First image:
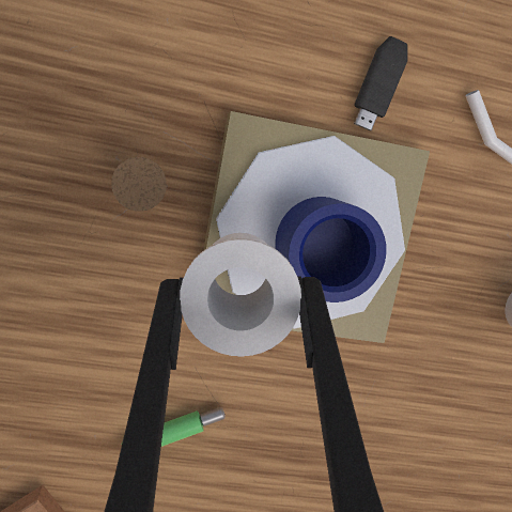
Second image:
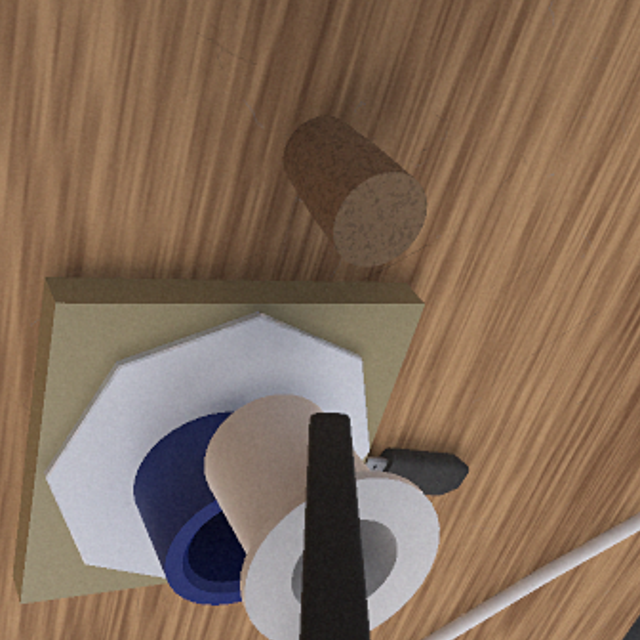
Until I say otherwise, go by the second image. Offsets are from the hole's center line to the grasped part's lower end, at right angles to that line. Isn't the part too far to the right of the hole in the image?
Yes
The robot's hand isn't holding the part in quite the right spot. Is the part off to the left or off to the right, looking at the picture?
It's off to the right.
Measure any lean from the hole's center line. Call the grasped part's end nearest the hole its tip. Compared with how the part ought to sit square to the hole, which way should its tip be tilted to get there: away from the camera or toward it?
Toward it
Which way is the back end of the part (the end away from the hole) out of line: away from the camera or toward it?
Toward it
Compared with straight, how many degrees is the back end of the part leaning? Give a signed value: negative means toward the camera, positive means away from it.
-8°
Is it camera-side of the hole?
Yes.
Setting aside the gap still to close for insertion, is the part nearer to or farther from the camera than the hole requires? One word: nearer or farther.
nearer
